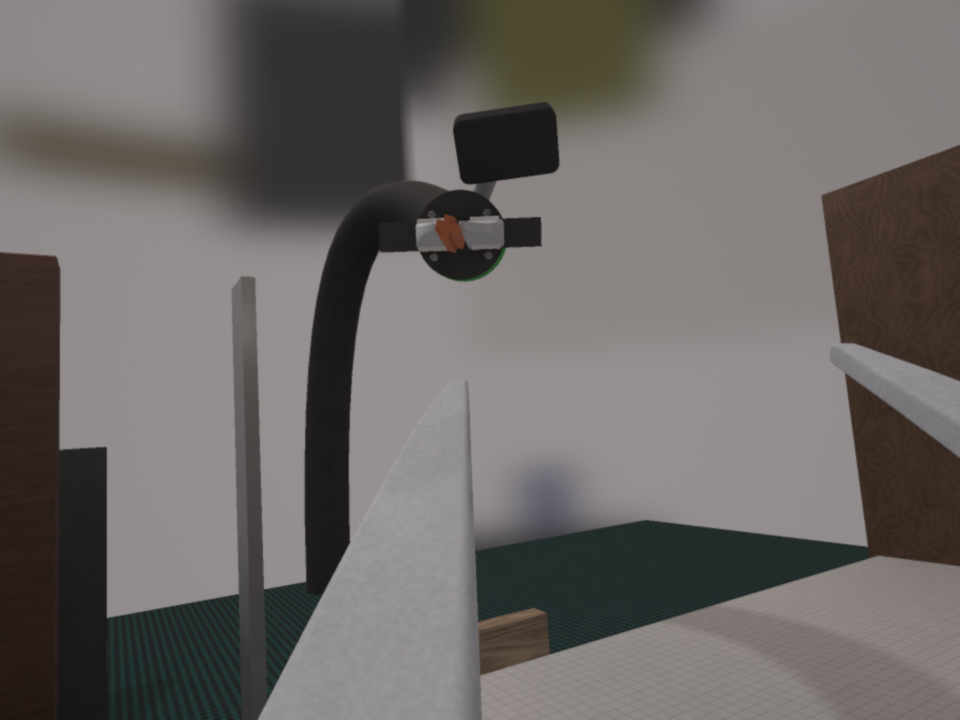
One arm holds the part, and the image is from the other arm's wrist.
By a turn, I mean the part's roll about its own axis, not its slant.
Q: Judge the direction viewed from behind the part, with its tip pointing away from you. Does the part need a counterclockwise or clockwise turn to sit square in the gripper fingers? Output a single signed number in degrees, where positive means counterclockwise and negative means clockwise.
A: -19
